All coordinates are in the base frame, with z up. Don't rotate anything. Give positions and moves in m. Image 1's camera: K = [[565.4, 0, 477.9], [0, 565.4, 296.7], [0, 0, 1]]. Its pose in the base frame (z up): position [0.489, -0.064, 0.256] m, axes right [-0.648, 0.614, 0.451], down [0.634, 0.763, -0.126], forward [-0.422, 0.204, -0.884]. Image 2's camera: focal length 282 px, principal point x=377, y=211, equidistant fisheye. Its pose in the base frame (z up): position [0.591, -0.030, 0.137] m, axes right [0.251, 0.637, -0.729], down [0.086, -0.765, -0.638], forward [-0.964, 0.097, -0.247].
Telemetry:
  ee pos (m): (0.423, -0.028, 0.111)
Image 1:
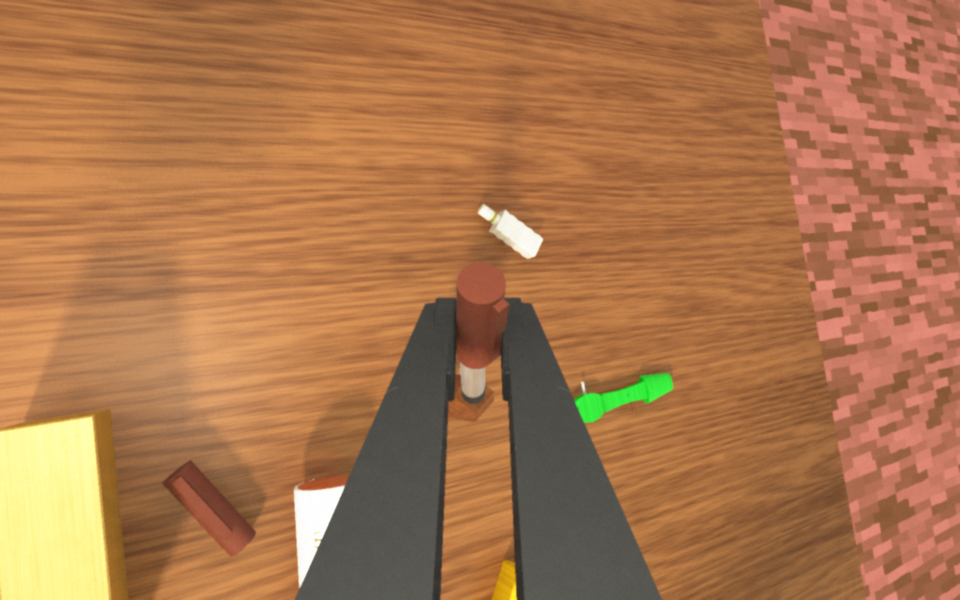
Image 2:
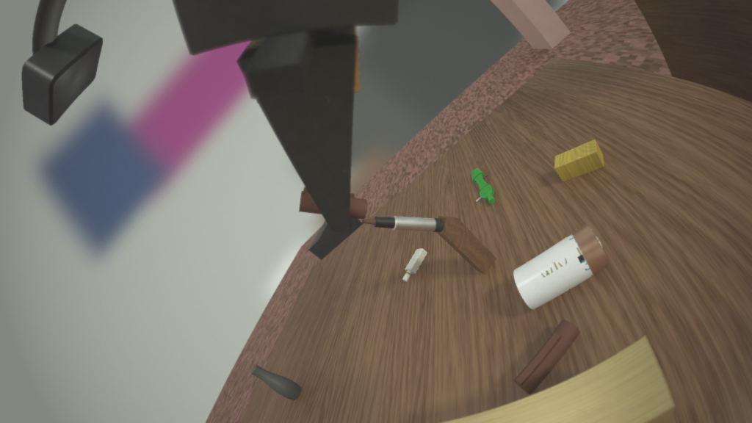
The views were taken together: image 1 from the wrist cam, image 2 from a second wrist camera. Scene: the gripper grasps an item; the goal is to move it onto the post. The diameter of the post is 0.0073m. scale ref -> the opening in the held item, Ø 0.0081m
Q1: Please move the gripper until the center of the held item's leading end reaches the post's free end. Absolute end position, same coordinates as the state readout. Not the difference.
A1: (0.415, -0.034, 0.106)
